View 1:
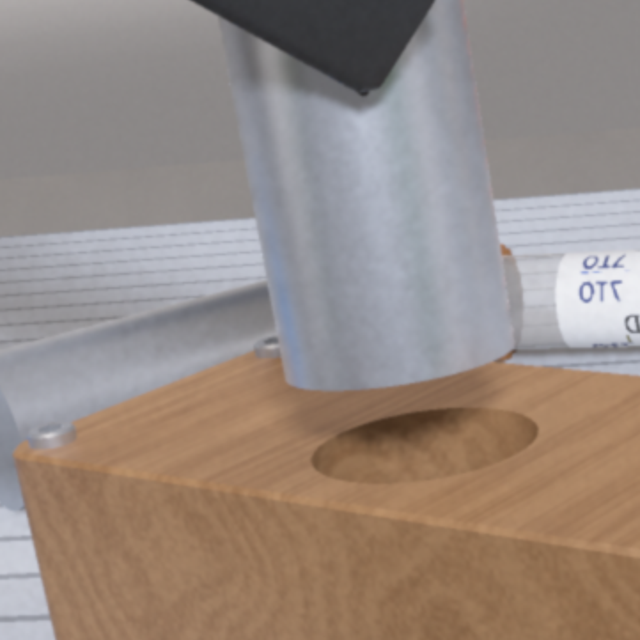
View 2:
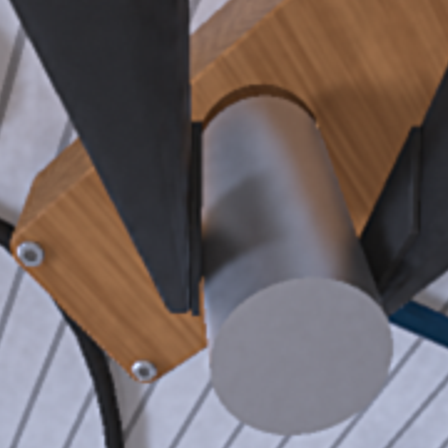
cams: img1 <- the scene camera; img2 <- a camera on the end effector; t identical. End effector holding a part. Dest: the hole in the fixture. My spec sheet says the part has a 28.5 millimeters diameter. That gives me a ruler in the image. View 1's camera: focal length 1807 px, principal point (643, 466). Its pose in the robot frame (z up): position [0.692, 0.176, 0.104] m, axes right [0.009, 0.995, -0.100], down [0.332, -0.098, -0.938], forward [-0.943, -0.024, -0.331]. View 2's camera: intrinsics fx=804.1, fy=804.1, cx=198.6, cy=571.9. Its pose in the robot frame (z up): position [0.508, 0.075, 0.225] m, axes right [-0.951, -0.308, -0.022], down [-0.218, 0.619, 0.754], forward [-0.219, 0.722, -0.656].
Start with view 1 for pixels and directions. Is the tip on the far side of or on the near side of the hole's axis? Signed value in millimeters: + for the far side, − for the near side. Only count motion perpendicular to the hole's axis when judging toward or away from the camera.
-0.2
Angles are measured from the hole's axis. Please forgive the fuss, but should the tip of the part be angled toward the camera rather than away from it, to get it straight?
No
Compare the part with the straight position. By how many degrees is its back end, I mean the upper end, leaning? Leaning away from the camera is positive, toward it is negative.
+3°
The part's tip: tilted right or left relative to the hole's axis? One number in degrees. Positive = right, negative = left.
1
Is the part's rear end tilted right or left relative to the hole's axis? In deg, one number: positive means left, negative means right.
1
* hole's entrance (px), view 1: (425, 443)
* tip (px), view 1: (400, 359)
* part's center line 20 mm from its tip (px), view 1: (373, 199)
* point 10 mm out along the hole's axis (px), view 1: (414, 367)
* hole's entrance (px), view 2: (258, 154)
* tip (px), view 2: (259, 169)
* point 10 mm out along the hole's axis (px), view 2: (259, 173)
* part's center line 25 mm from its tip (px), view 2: (271, 222)
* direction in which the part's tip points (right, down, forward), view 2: [-0.04, -0.75, 0.66]
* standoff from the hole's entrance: 11.3 mm
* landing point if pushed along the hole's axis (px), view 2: (258, 147)
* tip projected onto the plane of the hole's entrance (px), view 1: (413, 445)
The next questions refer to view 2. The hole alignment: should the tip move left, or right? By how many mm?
0.2 mm left
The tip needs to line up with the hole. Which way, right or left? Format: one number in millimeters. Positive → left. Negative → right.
0.2
